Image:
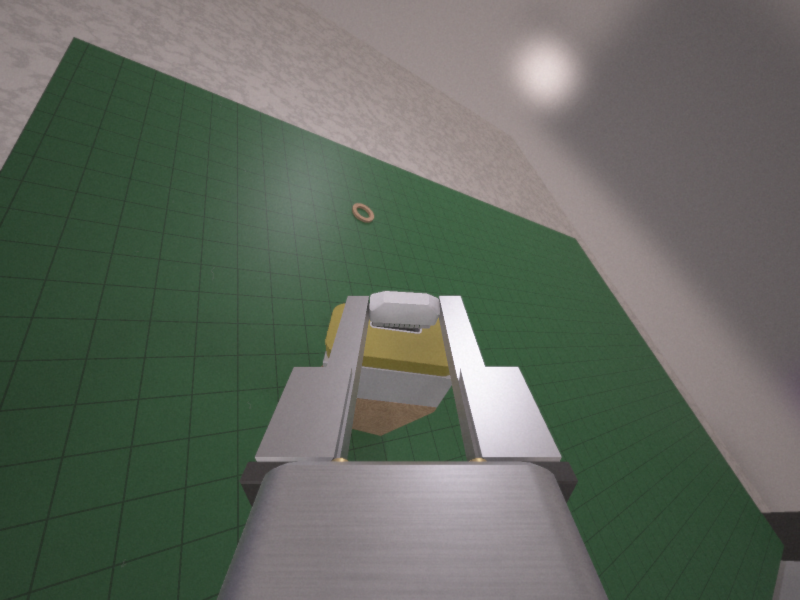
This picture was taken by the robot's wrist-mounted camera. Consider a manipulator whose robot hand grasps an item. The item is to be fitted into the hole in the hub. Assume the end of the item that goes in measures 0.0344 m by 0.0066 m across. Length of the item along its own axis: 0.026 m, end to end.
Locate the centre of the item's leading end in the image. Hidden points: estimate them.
(401, 322)
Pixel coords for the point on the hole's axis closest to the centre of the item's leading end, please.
(402, 298)
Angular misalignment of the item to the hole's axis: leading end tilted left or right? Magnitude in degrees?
1.6° right
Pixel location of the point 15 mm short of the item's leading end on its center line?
(404, 309)
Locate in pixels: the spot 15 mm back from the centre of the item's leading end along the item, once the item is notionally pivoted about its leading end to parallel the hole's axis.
(405, 307)
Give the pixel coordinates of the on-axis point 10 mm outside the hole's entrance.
(398, 317)
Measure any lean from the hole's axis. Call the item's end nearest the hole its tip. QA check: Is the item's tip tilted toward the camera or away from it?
The tip is tilted 5.2° away from the camera.
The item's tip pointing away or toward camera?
away
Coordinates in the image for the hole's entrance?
(396, 325)
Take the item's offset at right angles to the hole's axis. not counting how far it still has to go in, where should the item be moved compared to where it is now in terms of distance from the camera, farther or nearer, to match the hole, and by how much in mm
farther, 19.0 mm
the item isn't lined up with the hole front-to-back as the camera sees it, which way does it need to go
back, away from the camera
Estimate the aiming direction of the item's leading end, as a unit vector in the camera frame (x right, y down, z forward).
[-0.10, 0.56, 0.82]
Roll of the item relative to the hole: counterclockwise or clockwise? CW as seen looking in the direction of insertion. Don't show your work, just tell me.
Counterclockwise
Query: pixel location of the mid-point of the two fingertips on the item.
(403, 304)
